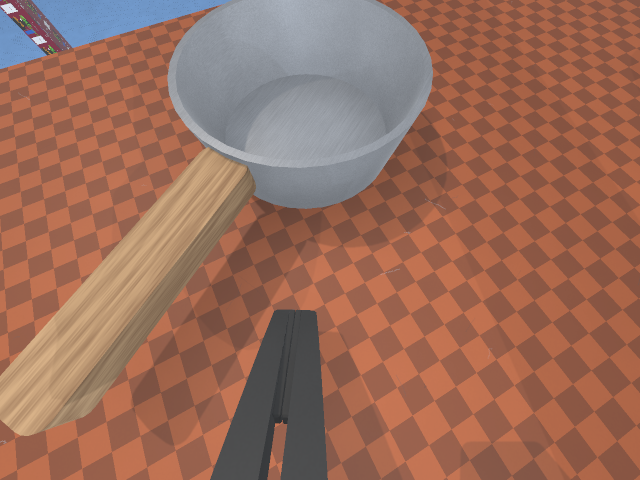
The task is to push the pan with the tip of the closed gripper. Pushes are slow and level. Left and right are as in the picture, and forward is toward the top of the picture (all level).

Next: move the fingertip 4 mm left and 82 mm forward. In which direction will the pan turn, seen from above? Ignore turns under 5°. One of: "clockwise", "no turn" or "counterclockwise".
no turn
